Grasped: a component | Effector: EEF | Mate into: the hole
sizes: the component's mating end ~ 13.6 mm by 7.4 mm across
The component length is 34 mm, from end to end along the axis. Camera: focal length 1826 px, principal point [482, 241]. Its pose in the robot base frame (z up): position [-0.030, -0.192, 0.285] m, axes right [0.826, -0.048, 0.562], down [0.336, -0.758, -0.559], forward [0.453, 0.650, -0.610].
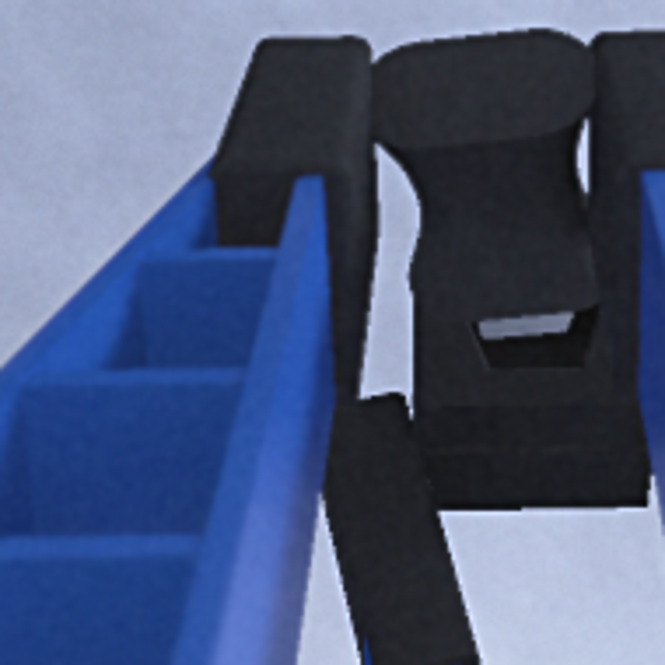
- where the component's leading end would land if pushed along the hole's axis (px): [523, 368]
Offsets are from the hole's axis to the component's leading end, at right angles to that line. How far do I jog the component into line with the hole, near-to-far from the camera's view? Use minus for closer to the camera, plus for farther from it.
+5.0 mm
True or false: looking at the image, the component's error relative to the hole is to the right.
False
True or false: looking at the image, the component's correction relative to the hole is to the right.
True
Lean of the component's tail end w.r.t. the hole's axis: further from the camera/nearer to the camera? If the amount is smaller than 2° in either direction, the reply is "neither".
neither
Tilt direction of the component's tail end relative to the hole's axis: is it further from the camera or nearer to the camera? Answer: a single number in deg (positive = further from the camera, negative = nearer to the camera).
-1
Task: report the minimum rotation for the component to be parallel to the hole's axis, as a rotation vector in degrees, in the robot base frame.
[-1, 8, 0]
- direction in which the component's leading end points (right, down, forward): [0.14, 0.59, 0.79]
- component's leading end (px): [524, 306]
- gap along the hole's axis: 0.0115 m
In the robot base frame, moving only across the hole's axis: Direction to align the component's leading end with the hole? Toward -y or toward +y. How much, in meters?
+y, 0.0049 m
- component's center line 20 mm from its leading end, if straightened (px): [526, 182]
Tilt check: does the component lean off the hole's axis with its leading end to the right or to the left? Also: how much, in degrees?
right, 8°
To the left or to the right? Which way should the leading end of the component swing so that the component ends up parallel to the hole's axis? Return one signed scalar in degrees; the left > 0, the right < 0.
8
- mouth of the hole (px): [533, 331]
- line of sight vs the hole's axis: 35°
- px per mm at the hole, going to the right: 9.1
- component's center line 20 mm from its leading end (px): [498, 186]
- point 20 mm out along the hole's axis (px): [535, 217]
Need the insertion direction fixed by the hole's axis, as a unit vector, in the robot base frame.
[0.57, 0.05, -0.82]
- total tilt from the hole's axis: 8°
